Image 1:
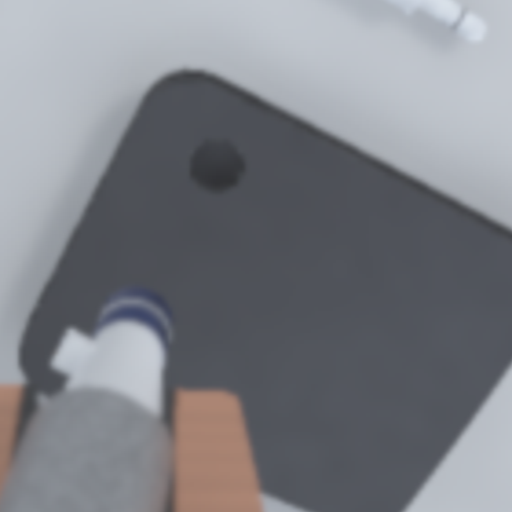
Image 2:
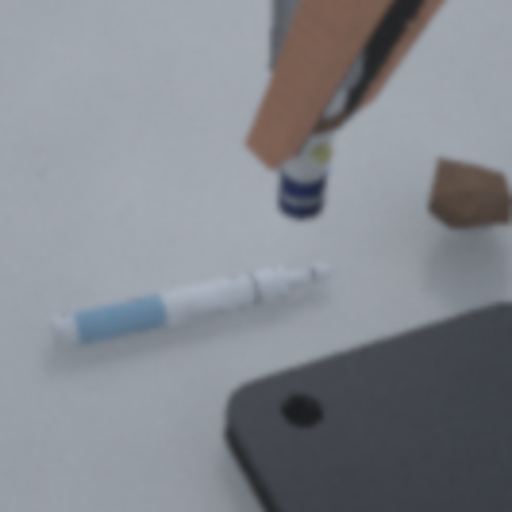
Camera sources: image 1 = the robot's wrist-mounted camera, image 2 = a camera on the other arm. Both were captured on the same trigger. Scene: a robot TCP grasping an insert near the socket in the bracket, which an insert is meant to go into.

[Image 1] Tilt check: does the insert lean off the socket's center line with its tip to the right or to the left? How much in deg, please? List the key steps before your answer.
Tip at (137, 317)
30 mm back along its center line: (97, 452)
If it were straight, that would be at (116, 455)
The difference has a component of 19.5 px to the left
At about 10.38 px/mm, that's 19.5 / 10.38 = 1.9 mm
Its tail end leans asin(1.9 / 30) = 4° that way, so its tip points to the right
Answer: 4 degrees right

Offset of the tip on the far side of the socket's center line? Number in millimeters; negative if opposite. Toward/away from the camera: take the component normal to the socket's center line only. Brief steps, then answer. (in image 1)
Image 1: tip at (137, 317), socket at (216, 166)
Image 2: tip at (300, 205), socket at (301, 410)
Let g be the gap along the axis, d the offset away from image 1's camera, and s the offset to the right in image 1
s ≈ -9.8 mm
In image 1 it looks 18.2 mm out along the axis: 0.31 g + 0.95 d + 0.08 s = 18.2
In image 2 it looks 36.7 mm out along the axis: 0.62 g - 0.4 d + 0.67 s = 36.7
Solving: g = 68.3 mm, d = -2.3 mm
Answer: -2.3
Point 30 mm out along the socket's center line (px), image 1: (216, 227)
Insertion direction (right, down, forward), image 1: [0.06, -0.31, 0.95]
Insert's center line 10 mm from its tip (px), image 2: (304, 163)
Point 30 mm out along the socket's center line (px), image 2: (318, 324)
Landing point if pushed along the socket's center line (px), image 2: (266, 428)
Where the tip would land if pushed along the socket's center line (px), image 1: (163, 150)
